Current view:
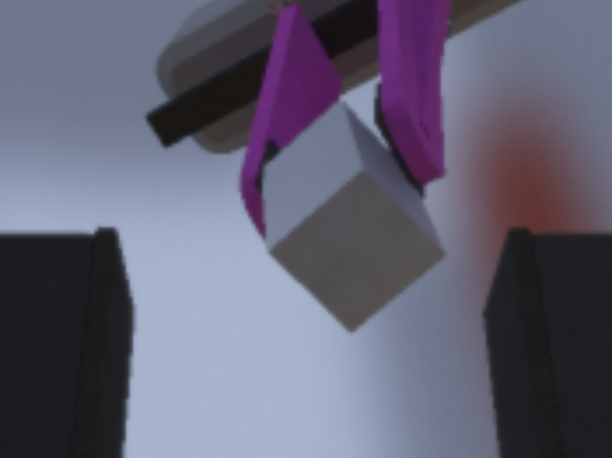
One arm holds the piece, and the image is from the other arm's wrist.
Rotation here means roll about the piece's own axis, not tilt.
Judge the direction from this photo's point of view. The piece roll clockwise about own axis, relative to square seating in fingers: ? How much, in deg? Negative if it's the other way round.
-12.5
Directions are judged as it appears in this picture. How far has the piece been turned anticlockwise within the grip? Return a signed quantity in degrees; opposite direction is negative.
12.5
